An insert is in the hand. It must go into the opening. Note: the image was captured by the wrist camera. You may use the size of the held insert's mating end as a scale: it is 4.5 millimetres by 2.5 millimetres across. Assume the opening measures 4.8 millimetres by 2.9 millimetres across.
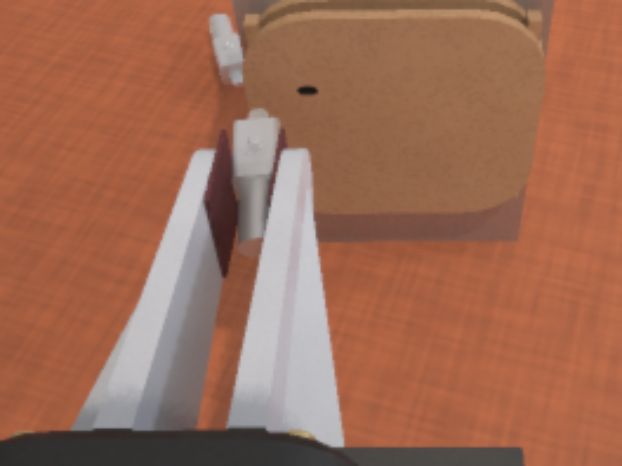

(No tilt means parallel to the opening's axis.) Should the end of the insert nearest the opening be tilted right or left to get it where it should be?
right

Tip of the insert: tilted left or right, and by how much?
Left by 7°

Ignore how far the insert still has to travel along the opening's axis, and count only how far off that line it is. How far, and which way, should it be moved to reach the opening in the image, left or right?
10 mm right

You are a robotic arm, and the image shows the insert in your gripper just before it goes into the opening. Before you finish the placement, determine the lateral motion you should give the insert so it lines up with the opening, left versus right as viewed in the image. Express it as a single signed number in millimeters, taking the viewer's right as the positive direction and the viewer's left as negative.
+10 mm

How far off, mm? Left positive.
10 mm
